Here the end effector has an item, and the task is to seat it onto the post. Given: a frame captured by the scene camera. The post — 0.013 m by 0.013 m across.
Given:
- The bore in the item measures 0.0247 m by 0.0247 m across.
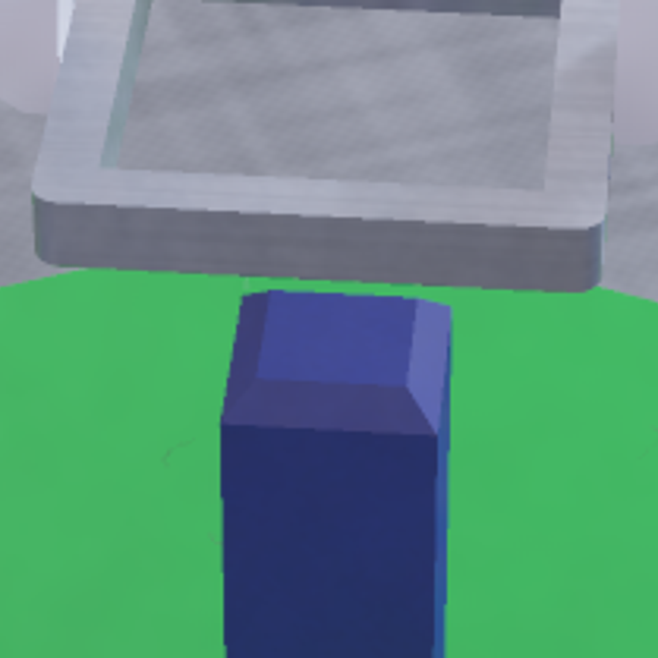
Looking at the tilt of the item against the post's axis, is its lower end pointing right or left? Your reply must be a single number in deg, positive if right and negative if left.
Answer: 0
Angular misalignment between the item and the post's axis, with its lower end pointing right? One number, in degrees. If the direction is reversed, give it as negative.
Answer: 0
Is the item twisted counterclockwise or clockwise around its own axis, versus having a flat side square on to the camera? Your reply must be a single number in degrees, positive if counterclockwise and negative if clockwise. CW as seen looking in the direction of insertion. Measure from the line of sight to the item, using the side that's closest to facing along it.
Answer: -5
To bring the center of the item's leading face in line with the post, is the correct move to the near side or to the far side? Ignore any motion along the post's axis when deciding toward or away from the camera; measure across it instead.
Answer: near side
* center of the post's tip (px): [337, 337]
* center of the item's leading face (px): [340, 123]
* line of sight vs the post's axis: 54°
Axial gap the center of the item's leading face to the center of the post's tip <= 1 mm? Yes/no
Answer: no
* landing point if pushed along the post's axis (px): [339, 328]
